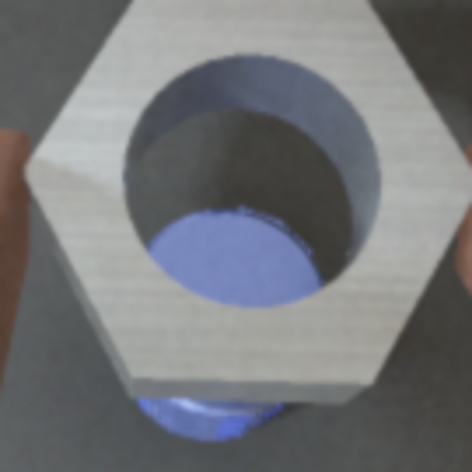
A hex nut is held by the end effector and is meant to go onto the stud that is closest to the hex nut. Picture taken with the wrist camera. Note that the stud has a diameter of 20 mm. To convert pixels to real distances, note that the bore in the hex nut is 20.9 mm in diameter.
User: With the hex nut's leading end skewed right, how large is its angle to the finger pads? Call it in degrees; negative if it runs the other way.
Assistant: 0
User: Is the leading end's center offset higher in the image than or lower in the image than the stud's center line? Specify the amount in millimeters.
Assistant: Higher, 7.2 mm
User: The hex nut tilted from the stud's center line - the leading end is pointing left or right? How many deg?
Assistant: 0°
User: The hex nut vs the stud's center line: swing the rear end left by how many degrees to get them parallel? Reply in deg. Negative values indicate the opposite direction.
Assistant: 0
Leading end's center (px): [237, 219]
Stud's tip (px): [227, 310]
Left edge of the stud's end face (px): [130, 309]
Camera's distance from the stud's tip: 15.2 cm
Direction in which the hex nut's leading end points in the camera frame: [-0.01, 0.33, 0.94]
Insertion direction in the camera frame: [-0.01, 0.33, 0.94]
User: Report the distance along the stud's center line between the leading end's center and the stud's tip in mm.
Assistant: Can't tell exactly from nearly end-on: roughly 0 to 12 mm. A look from the side would help.
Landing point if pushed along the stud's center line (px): [232, 233]
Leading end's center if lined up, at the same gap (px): [231, 299]
